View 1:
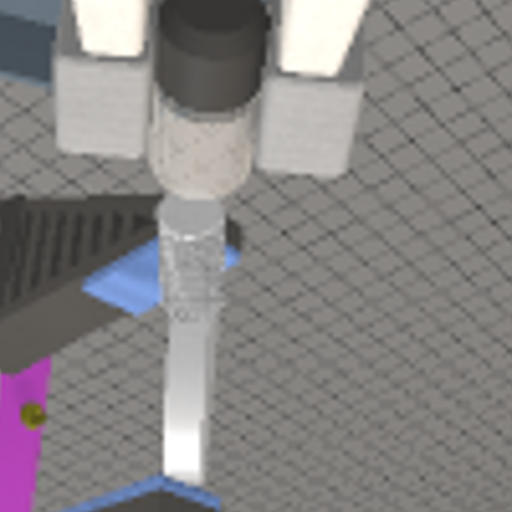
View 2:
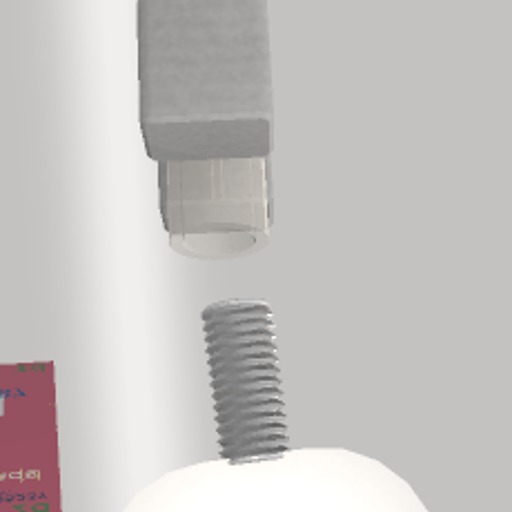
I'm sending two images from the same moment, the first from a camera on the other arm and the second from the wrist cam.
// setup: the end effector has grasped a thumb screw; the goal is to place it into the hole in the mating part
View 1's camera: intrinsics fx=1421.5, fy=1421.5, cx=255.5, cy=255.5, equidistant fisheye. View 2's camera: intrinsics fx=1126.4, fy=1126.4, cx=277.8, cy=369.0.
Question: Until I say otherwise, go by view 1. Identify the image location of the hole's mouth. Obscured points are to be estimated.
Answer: (200, 159)
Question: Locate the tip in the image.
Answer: (190, 211)
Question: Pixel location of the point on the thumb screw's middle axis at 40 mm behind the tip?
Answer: (194, 398)
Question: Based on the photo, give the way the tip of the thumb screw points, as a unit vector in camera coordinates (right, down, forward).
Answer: [0.02, -0.62, -0.78]
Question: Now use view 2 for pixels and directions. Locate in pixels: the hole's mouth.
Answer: (219, 242)
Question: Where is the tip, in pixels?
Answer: (235, 307)
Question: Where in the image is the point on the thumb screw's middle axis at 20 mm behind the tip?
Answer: (259, 486)
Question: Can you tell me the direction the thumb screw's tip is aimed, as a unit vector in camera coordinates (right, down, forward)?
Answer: [-0.13, -0.97, 0.19]
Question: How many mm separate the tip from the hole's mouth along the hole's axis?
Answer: 8.1 mm
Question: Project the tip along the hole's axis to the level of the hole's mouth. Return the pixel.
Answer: (232, 239)
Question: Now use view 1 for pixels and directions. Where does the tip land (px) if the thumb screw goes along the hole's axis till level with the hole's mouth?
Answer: (194, 169)
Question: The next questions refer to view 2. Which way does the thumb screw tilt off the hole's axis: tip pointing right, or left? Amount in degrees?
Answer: Left, 5°
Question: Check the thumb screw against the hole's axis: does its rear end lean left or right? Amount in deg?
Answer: Right, 5°
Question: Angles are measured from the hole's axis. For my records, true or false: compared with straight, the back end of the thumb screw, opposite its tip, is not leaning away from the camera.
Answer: False
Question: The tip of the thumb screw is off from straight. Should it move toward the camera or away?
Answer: away
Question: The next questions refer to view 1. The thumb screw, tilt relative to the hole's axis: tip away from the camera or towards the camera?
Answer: Away
